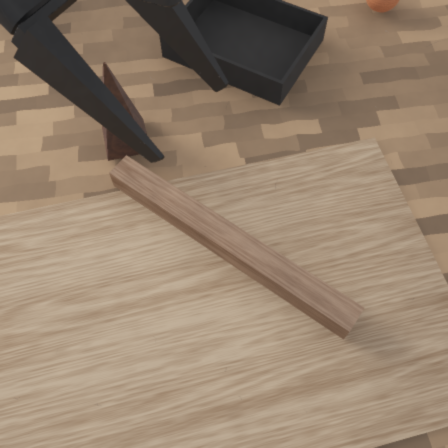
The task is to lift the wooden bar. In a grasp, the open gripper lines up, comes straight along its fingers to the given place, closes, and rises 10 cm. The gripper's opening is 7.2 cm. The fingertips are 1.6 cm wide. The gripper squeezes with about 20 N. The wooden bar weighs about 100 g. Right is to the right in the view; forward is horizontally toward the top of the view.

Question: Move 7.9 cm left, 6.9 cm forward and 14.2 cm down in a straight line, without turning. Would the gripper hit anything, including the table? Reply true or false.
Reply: true
